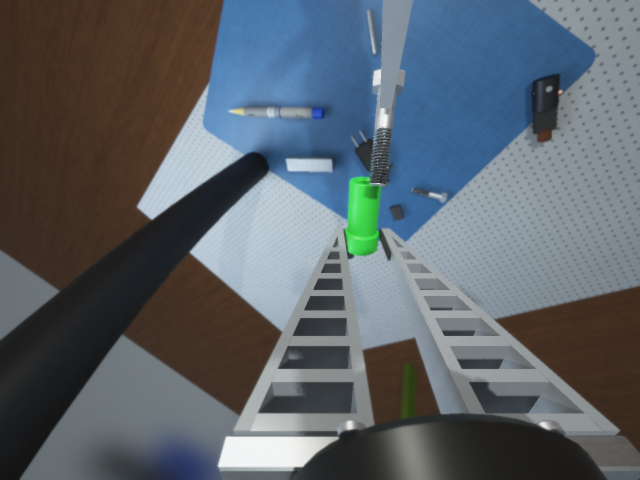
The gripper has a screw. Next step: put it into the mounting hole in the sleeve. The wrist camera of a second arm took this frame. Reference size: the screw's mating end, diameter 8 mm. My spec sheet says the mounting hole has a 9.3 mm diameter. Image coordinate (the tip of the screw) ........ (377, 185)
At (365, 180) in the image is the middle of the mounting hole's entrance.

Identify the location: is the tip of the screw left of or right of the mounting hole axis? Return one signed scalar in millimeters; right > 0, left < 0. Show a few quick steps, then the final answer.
Tip at (377, 185), mounting hole at (365, 180)
Gap along the axis ≈ 4.6 mm
Pushed straight in, it lands at (376, 195)
Its miss has a component of 12.0 px right
Scale that way ≈ 2.08 px/mm
Offset = 12.0 / 2.08 = 5.8 mm
Answer: 5.8
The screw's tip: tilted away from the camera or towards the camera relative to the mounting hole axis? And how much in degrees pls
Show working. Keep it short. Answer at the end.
If it were straight, the screw would be seen about 74° from end-on
It's seen about 95° from end-on
Its tail end leans 95 - 74 = 21° away from the camera, so its tip points towards the camera
Answer: towards, 21 degrees
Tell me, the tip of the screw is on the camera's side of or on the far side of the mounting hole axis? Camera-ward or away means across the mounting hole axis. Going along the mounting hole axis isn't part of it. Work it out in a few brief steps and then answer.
Tip at (377, 185), mounting hole at (365, 180)
Gap along the axis ≈ 4.6 mm
Pushed straight in, it lands at (376, 195)
Its miss has a component of 13.7 px towards the camera
Scale that way ≈ 0.61 px/mm
Offset = 13.7 / 0.61 = 22.5 mm
Answer: camera's side
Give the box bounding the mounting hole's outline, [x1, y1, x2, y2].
[357, 178, 374, 183]
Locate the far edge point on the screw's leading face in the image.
(377, 186)
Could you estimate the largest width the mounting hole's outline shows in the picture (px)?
18 px
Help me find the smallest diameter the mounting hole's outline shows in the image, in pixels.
5 px
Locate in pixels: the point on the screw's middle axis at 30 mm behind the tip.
(384, 114)
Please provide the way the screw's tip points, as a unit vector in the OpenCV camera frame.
[-0.08, 0.99, 0.10]
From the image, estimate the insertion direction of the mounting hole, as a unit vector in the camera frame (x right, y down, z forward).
[-0.01, 0.89, 0.45]
